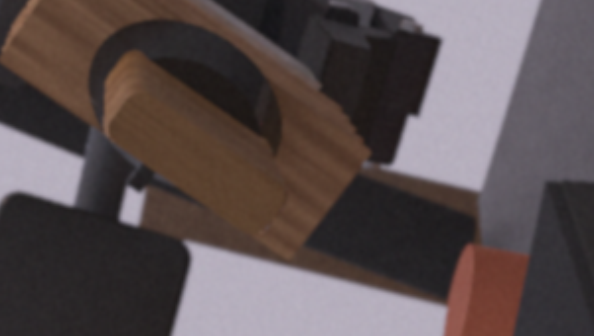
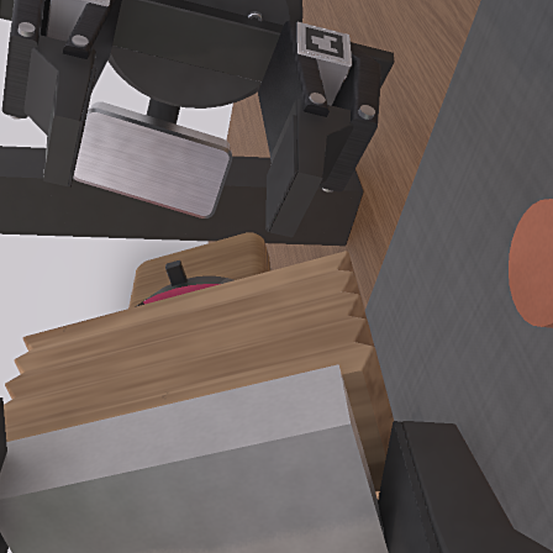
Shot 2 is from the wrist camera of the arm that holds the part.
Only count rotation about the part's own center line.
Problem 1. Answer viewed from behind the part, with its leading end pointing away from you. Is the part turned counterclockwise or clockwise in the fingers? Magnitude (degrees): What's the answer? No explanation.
20° counterclockwise
